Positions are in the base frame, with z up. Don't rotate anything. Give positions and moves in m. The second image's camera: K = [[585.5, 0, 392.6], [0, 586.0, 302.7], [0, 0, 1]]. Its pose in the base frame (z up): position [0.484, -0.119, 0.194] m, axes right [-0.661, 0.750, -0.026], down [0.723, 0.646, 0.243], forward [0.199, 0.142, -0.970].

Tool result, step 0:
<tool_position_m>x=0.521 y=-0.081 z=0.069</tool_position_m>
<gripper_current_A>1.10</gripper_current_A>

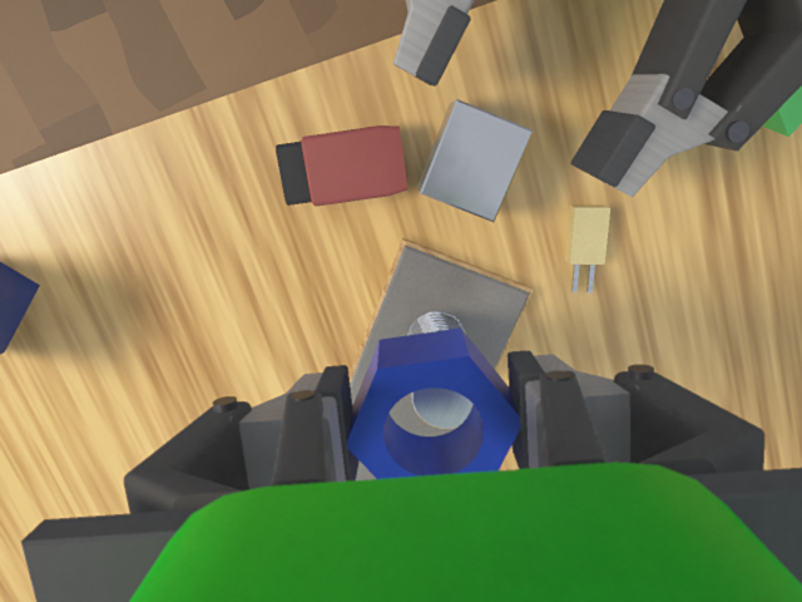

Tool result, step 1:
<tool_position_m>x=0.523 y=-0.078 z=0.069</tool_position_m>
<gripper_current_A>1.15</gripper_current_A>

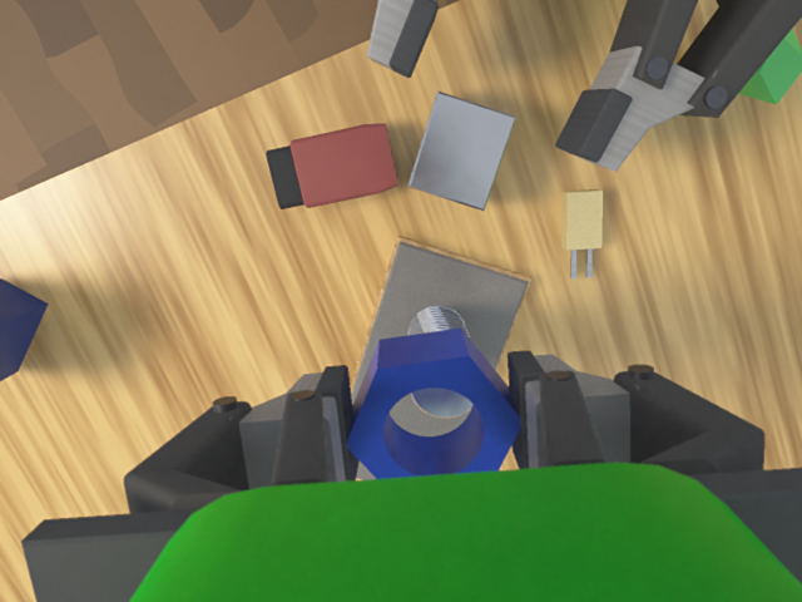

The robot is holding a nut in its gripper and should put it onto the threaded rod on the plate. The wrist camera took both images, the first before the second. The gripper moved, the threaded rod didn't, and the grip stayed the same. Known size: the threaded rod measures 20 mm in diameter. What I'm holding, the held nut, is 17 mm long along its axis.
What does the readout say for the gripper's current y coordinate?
-0.078 m
